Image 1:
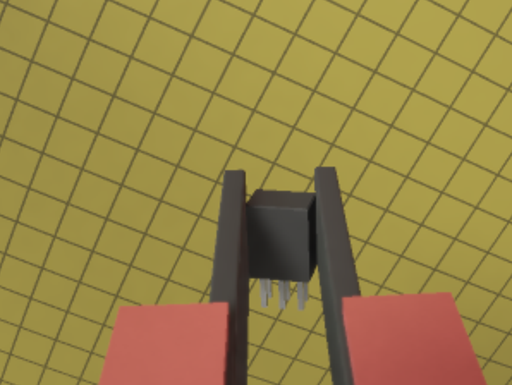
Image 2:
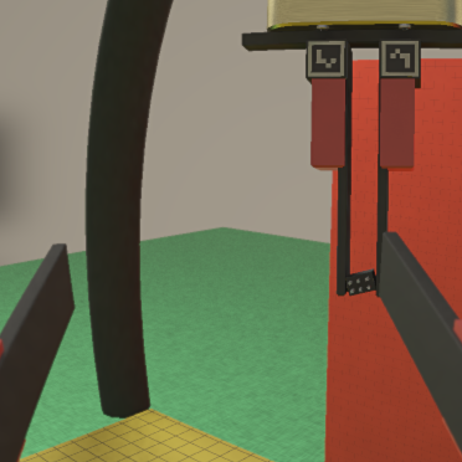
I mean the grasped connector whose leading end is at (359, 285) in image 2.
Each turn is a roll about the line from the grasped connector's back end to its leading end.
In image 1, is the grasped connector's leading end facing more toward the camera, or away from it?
Away

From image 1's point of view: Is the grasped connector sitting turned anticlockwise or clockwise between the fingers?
Clockwise
